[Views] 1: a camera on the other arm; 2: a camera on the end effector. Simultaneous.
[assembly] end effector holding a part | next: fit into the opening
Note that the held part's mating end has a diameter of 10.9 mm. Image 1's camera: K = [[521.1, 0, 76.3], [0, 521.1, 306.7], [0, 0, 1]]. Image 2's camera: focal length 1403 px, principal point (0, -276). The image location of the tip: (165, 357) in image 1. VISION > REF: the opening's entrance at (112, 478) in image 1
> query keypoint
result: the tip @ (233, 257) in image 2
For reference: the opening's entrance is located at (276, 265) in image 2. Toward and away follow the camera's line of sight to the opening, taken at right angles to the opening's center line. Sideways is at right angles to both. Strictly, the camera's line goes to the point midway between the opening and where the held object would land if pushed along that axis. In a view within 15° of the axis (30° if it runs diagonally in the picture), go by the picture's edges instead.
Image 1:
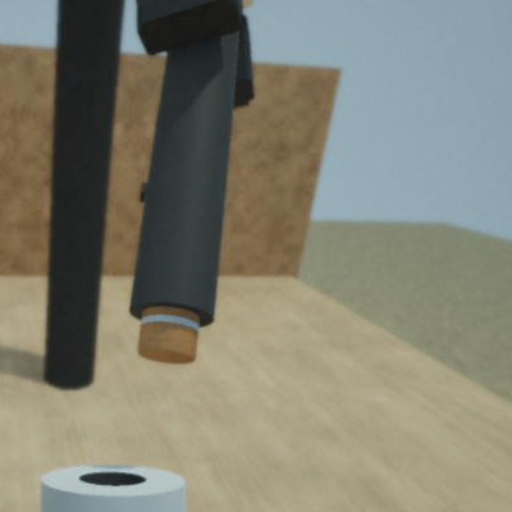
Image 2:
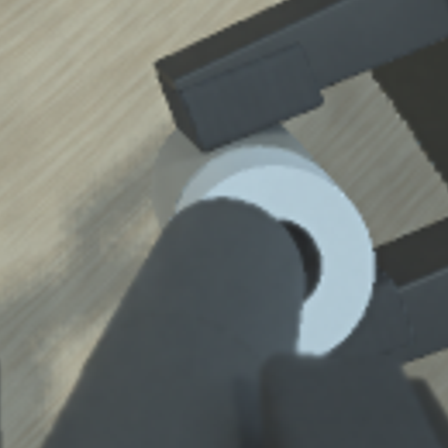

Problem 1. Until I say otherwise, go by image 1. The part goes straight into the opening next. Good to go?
Not yet. Tilt the part's tail end 8 degrees left and 11 degrees towards the camera, pivoting on its tip. Move the part 9.7 mm left and 5.9 mm towards the camera. Then guide it straight in.

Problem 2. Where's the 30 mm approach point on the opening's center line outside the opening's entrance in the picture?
(112, 306)

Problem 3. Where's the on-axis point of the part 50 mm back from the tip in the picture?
(192, 130)

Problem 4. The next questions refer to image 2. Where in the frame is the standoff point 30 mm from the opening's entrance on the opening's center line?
(329, 357)

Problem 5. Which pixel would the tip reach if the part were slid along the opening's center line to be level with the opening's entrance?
(207, 204)

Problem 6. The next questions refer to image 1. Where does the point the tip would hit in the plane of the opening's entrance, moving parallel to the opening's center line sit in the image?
(167, 473)

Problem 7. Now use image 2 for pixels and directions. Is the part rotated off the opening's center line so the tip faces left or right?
Right

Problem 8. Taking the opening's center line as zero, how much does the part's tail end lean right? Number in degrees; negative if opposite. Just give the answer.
-10
